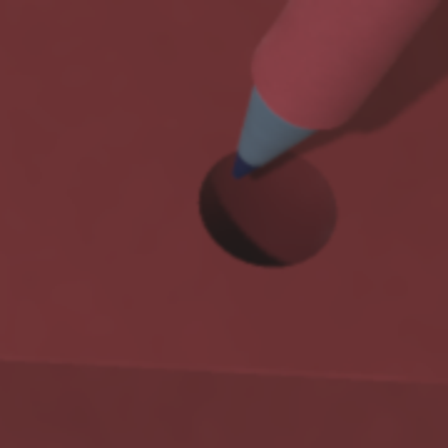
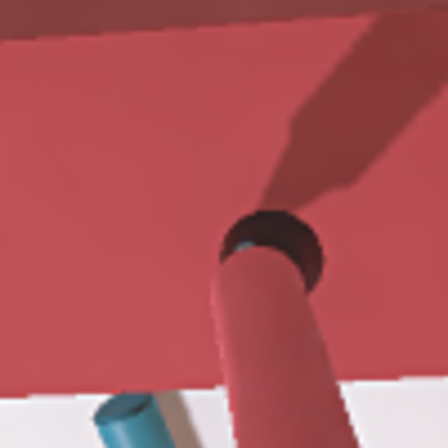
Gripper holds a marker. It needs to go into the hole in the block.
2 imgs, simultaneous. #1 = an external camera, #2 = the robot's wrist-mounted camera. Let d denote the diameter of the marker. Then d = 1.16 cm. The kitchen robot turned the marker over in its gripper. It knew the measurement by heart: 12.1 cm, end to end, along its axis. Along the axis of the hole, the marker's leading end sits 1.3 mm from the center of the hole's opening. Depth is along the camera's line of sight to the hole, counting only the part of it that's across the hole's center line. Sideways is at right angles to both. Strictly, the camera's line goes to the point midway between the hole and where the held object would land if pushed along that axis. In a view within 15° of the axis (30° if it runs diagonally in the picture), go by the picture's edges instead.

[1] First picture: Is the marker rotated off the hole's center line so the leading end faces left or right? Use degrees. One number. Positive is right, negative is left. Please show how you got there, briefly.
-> Leading end at [237, 174]
30 mm back along its center line: [352, 16]
If it were straight, that would be at [295, 10]
The difference has a component of 56.2 px right
At about 10.58 px/mm, that's 56.2 / 10.58 = 5.3 mm
Its back end leans asin(5.3 / 30) = 10° that way, so its leading end points left
=> -10

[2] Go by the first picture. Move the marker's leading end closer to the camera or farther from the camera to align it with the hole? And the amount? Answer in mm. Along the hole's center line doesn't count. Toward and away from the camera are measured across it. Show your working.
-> The first picture: leading end at [237, 174], hole at [267, 206]
The second picture: leading end at [244, 244], hole at [271, 259]
Let g be the gap along the axis, d the offset away from the first picture's camera, and s the offset to the right in the first picture
s ≈ -4.0 mm
In the first picture it looks 2.1 mm out along the axis: 0.54 g + 0.84 d + 0.01 s = 2.1
In the second picture it looks -1.1 mm out along the axis: 0.35 g - 0.94 d - 0.02 s = -1.1
Solving: g = 1.3 mm, d = 1.7 mm
=> Closer, 1.7 mm

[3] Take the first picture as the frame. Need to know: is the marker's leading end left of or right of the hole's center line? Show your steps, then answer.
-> Leading end at [237, 174], hole at [267, 206]
Gap along the axis ≈ 1.3 mm
Pushed straight in, it lands at [235, 180]
Its miss has a component of 39.7 px left
Scale that way ≈ 9.84 px/mm
Offset = 39.7 / 9.84 = 4.0 mm
=> Left
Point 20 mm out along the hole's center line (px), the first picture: [306, 102]
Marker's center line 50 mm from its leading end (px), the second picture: [283, 396]
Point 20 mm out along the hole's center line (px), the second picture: [257, 315]
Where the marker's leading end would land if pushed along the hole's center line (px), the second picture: [245, 240]

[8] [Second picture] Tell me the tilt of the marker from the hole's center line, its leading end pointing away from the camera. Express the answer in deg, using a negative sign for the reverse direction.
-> 4

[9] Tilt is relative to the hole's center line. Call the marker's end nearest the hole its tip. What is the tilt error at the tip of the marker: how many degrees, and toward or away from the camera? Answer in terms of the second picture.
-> 4° away from the camera
